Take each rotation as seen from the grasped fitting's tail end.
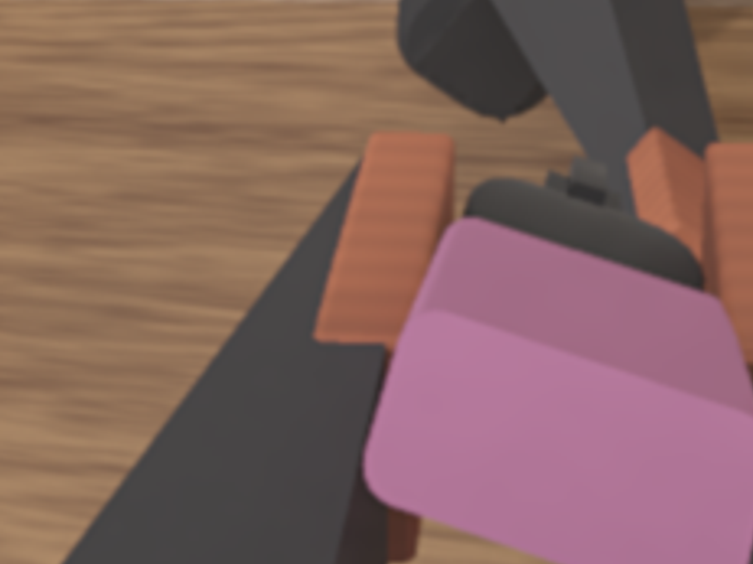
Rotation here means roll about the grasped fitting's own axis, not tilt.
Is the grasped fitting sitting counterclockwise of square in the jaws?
no
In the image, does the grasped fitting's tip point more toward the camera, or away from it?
away
